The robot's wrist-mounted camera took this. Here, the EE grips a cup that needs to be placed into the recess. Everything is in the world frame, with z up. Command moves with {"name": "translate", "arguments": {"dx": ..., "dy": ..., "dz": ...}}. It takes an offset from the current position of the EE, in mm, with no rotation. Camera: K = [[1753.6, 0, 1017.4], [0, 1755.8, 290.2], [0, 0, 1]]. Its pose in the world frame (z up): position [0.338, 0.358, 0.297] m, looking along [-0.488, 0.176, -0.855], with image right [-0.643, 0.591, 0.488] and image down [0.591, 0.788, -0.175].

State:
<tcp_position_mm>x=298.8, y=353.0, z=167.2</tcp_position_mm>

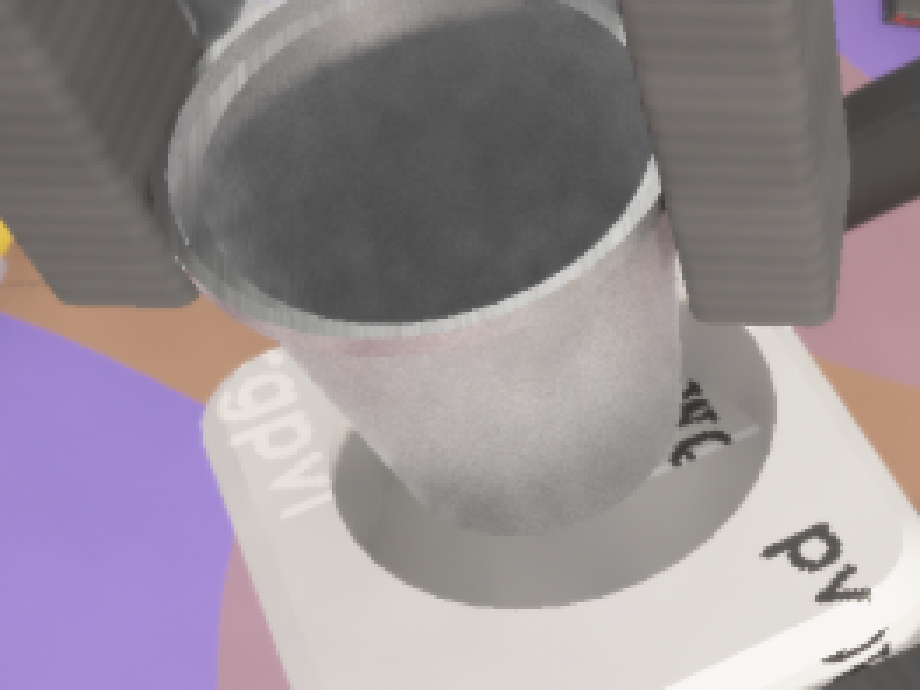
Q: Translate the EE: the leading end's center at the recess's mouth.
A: {"name": "translate", "arguments": {"dx": -0.7, "dy": 1.9, "dz": -0.4}}
